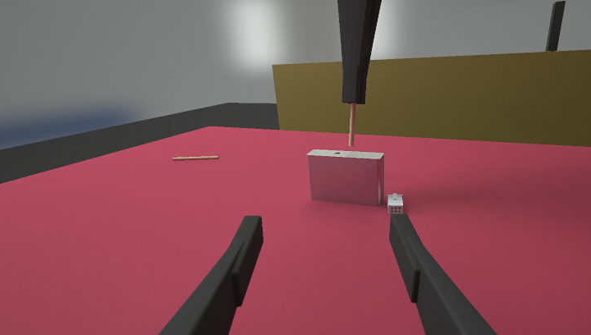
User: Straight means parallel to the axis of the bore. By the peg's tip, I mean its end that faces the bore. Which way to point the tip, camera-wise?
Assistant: Away from the camera.

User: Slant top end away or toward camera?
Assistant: toward

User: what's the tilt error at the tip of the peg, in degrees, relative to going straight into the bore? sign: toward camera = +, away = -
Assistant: +12°

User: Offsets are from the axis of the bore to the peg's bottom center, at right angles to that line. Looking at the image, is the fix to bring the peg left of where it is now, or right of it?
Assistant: The fix is to bring it left.

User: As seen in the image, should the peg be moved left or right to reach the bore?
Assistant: Left

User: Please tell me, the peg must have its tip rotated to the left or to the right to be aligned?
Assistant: To the right.
